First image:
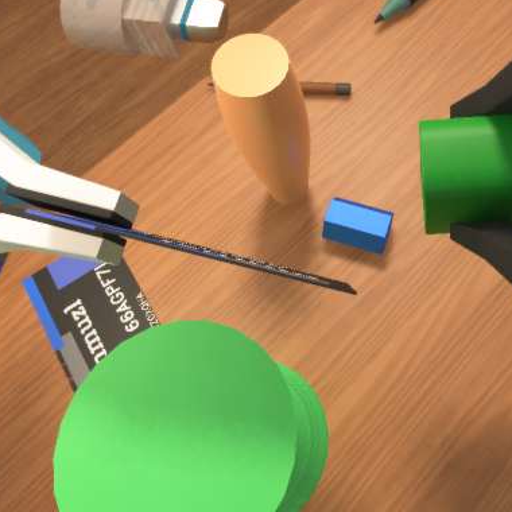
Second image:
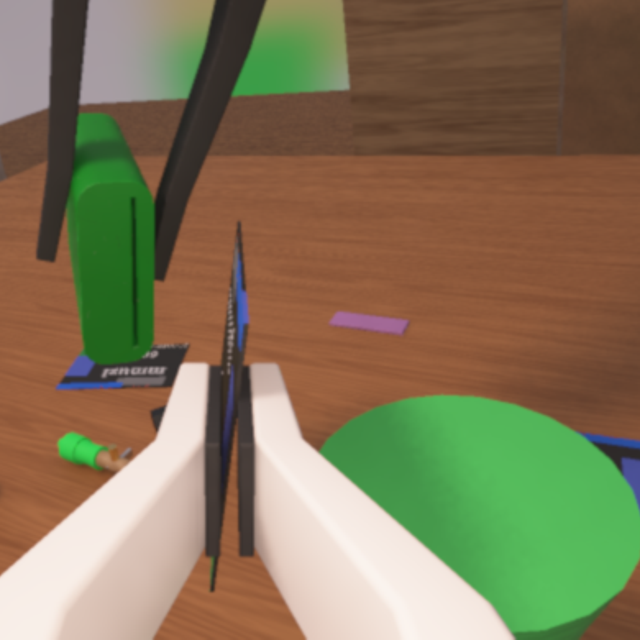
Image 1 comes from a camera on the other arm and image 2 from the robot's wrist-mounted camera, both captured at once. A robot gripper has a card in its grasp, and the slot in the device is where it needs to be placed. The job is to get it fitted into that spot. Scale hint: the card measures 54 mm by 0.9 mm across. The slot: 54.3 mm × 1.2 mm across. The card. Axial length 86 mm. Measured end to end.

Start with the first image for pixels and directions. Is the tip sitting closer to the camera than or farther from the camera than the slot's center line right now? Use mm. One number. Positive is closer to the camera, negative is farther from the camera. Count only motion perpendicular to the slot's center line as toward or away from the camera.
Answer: 2.9

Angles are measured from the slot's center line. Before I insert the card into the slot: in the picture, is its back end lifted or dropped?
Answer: Lifted

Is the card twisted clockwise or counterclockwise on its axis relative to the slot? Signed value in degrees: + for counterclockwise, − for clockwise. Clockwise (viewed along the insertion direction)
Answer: -5

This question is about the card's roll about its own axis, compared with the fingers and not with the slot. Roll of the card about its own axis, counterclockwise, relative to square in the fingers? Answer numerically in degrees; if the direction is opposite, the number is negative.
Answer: -7

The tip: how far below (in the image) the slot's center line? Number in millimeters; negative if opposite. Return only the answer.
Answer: 24.9

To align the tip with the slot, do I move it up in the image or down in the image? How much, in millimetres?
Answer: Up, 24.9 mm

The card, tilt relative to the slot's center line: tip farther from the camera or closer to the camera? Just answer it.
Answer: Farther
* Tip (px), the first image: (351, 288)
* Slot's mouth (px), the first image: (423, 202)
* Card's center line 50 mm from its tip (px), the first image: (190, 247)
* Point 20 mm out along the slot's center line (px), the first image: (359, 206)
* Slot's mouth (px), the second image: (135, 276)
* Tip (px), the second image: (228, 307)
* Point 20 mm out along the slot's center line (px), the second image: (144, 307)
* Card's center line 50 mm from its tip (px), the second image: (228, 378)
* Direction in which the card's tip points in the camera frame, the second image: [0.00, -0.24, 0.97]
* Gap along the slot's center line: 23.7 mm
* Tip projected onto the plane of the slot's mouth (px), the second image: (209, 271)
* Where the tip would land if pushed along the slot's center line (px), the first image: (429, 284)
